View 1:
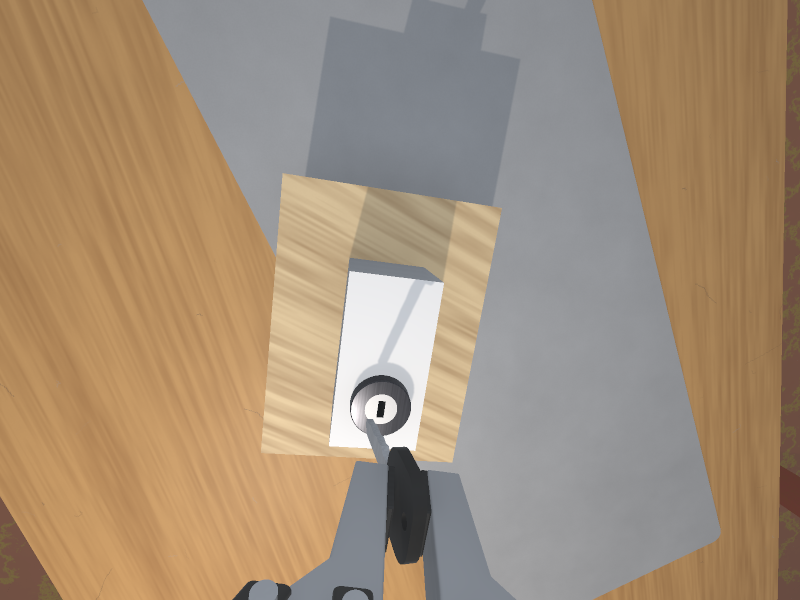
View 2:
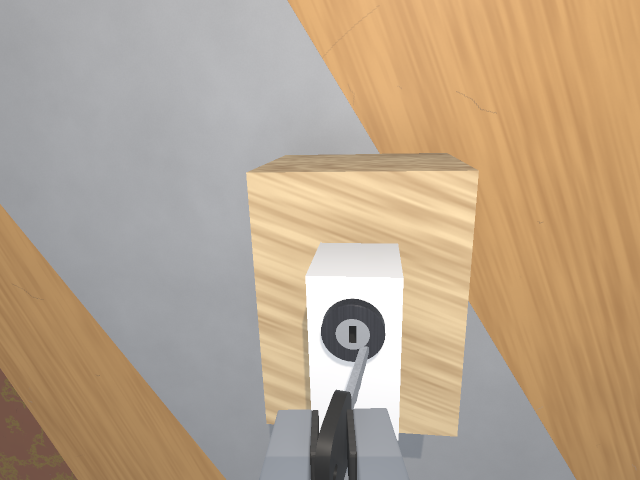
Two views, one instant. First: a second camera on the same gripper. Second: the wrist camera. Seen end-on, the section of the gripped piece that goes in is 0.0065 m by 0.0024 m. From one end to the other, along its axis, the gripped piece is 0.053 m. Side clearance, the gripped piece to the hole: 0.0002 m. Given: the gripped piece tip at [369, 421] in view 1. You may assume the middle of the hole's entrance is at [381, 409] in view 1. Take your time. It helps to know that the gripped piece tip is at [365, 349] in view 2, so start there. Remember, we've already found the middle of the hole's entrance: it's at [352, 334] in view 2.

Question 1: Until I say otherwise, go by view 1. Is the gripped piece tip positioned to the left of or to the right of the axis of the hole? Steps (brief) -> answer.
Tip at [369, 421], hole at [381, 409]
Gap along the axis ≈ 9.5 mm
Pushed straight in, it lands at [368, 408]
Its miss has a component of 12.6 px left
Scale that way ≈ 2.62 px/mm
Offset = 12.6 / 2.62 = 4.8 mm
Answer: Left
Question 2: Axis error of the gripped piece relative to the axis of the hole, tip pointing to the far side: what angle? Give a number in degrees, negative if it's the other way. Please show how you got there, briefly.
If it were straight, the gripped piece would be seen about 31° from end-on
It's seen about 31° from end-on
Its rear end leans 31 - 31 = 0°
Answer: 0
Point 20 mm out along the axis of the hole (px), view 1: [385, 439]
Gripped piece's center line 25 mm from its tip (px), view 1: [386, 462]
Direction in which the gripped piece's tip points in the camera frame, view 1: [-0.28, -0.20, 0.94]
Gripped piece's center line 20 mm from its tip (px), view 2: [353, 388]
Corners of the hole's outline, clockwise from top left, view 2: [348, 325], [356, 326], [356, 342], [348, 342]
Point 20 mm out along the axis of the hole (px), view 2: [348, 367]
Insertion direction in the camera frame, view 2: [0.12, -0.28, 0.95]
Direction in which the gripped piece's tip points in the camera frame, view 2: [0.26, -0.32, 0.91]
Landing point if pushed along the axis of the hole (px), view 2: [366, 334]
